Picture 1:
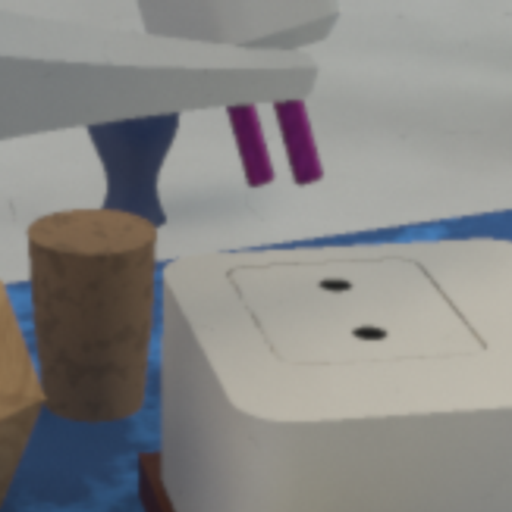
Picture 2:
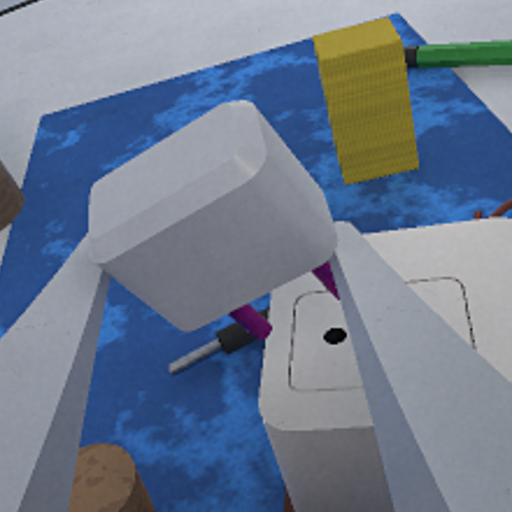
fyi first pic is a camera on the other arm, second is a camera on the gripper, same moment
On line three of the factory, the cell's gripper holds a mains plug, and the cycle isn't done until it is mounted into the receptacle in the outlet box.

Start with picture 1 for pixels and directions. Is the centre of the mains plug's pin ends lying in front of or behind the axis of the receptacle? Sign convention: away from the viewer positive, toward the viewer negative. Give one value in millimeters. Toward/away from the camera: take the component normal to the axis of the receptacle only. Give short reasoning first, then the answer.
Picture 1: tip at (285, 183), receptacle at (352, 308)
Picture 2: tip at (303, 312), receptacle at (378, 331)
Let g be the gap along the axis, d the offset away from picture 1's camera, and s the offset to the right in picture 1
s ≈ -10.9 mm
In picture 1 it looks 17.8 mm out along the axis: 0.93 g + 0.37 d + 0.01 s = 17.8
In picture 2 it looks -13.9 mm across the axis (right is positive): -0.93 d + 0.37 s = -13.9
Solving: g = 15.0 mm, d = 10.6 mm
=> 10.6
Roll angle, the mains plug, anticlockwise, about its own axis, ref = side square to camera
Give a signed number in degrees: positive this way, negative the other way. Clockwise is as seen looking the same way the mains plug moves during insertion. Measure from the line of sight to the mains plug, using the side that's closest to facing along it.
21
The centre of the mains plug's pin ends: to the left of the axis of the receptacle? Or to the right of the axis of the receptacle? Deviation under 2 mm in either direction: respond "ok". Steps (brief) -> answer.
Tip at (285, 183), receptacle at (352, 308)
Gap along the axis ≈ 15.0 mm
Pushed straight in, it lands at (281, 278)
Its miss has a component of 72.3 px to the left
Scale that way ≈ 6.63 px/mm
Offset = 72.3 / 6.63 = 10.9 mm
=> left
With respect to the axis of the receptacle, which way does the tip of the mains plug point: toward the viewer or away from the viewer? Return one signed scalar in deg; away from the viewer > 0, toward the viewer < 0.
-13
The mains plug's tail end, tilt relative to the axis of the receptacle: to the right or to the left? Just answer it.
left
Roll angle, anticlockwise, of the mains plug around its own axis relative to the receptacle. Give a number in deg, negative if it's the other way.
10
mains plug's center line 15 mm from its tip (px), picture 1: (257, 82)
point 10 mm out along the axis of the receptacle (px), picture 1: (356, 244)
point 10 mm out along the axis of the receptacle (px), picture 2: (371, 298)
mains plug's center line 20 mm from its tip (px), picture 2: (252, 261)
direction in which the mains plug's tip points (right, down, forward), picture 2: [0.54, 0.55, 0.64]
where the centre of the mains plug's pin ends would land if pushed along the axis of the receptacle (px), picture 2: (317, 362)
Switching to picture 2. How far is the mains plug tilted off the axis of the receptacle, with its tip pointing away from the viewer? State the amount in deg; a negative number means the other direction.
12
